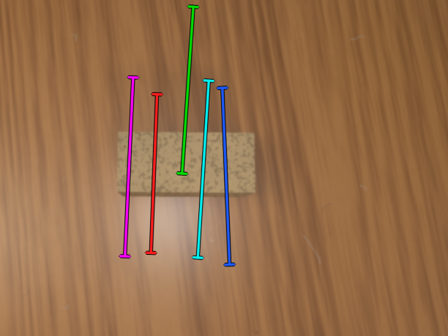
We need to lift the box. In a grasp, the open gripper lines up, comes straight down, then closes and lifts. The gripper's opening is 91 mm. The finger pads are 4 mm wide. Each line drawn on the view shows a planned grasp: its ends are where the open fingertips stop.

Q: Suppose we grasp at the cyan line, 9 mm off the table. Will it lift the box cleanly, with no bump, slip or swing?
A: Yes
